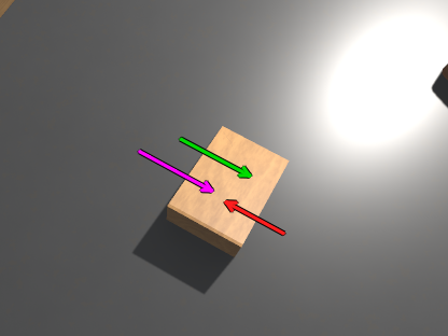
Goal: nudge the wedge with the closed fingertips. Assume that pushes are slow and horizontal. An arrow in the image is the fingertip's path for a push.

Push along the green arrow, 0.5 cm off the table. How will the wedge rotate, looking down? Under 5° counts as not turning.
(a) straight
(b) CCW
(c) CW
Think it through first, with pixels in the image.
The push goes from (181, 139) to (249, 175).
In the image, it goes mostly right.
The center of mass is at (222, 198).
The push's line passes above the center of mass.
Pushing right, above the center of mass, turns it clockwise.
Answer: c
